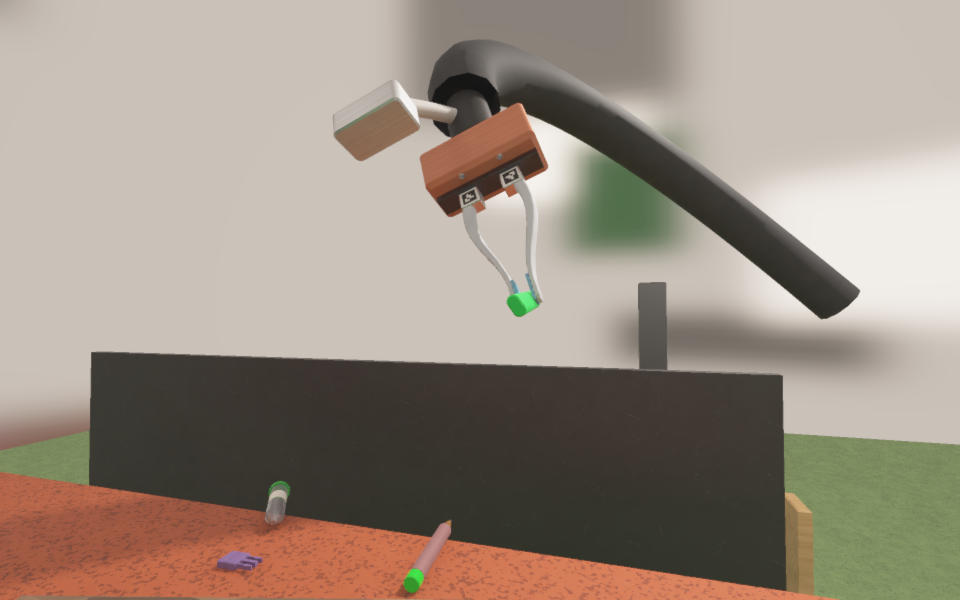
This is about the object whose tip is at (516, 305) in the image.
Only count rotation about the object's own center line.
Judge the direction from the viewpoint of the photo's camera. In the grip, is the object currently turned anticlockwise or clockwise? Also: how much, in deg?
Anticlockwise, 12°
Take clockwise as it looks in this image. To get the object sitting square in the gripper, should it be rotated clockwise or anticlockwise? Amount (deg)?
Clockwise, 12°
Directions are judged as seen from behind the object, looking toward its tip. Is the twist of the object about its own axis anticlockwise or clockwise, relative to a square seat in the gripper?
Clockwise
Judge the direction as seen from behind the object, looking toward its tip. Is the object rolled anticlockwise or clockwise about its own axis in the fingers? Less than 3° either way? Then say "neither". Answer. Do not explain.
Clockwise
